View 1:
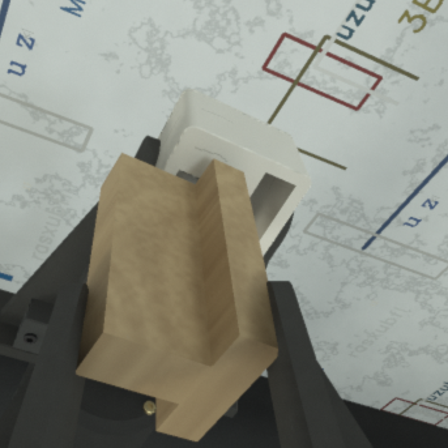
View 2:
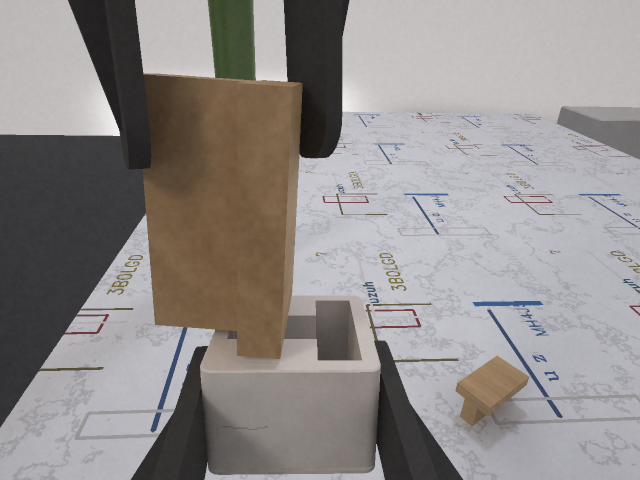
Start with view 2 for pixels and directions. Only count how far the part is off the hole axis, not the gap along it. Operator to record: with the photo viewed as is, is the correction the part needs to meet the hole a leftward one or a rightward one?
Rightward
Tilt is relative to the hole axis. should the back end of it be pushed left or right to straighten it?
left
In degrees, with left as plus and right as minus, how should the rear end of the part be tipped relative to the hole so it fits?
+3°
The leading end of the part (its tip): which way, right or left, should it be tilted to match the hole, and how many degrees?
Right, 3°
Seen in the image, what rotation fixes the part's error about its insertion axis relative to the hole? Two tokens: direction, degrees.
anticlockwise 3
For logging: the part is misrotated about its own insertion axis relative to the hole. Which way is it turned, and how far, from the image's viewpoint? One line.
clockwise 3 degrees
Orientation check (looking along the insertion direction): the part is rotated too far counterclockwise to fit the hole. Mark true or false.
False
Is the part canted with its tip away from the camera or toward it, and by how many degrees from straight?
Tip away from the camera, 5°
